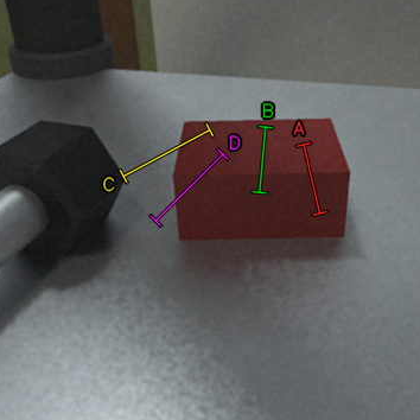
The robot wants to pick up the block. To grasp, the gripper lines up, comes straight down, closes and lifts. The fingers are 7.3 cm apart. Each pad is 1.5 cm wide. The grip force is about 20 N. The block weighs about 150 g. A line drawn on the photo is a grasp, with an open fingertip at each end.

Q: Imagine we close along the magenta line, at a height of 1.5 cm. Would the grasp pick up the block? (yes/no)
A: no
